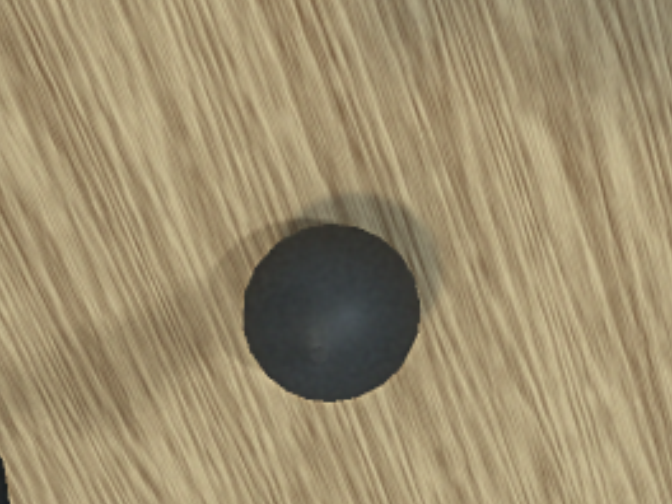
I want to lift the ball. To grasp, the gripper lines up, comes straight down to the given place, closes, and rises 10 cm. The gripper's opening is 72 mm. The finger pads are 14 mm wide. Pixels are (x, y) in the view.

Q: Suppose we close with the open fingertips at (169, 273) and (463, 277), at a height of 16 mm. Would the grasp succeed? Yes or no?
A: Yes
